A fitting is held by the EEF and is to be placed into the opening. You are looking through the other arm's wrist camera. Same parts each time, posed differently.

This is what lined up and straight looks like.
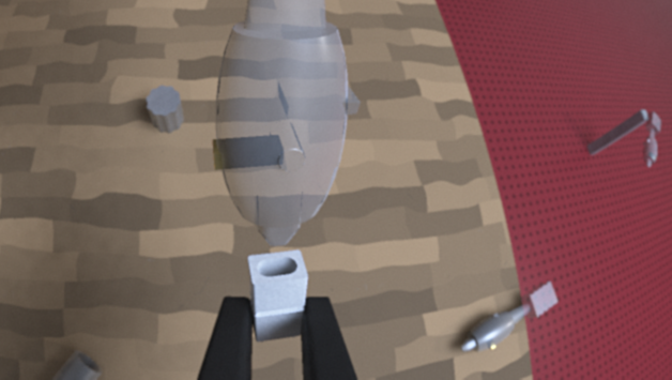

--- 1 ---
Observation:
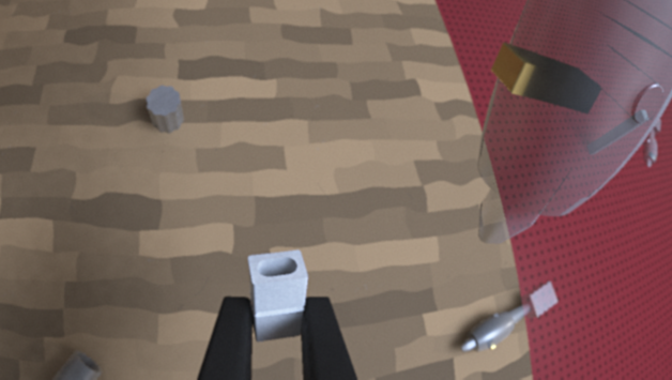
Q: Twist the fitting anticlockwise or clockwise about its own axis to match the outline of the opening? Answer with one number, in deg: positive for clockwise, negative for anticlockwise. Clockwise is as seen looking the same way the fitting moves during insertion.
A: -10
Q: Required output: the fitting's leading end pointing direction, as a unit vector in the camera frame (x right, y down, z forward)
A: [-0.21, 0.81, 0.55]

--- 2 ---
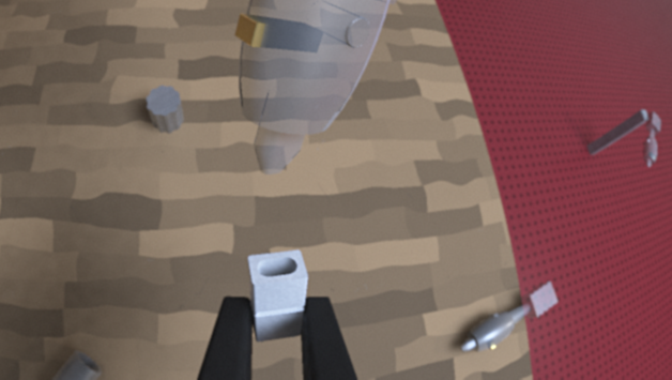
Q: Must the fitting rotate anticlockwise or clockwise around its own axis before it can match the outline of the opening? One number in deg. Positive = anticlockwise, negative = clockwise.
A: -24
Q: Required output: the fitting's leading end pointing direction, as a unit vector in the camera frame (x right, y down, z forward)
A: [-0.28, 0.88, 0.39]

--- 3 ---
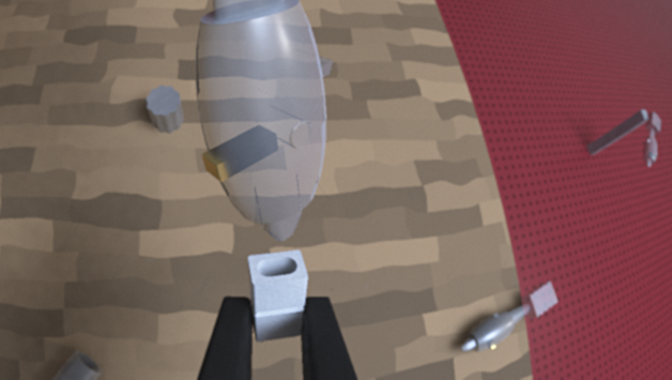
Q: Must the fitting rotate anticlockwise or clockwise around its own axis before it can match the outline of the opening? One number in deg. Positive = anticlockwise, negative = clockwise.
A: -30
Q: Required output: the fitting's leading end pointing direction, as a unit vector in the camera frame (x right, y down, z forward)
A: [0.09, 0.86, 0.50]

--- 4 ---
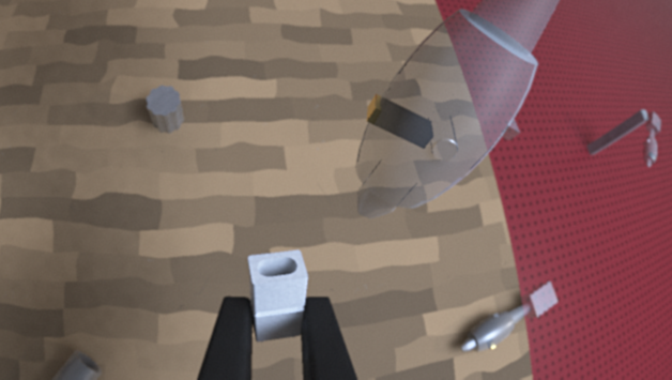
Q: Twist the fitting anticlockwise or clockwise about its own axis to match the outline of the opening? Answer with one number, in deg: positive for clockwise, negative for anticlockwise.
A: -22
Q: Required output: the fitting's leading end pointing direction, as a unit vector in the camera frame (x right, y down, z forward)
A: [-0.38, 0.72, 0.59]
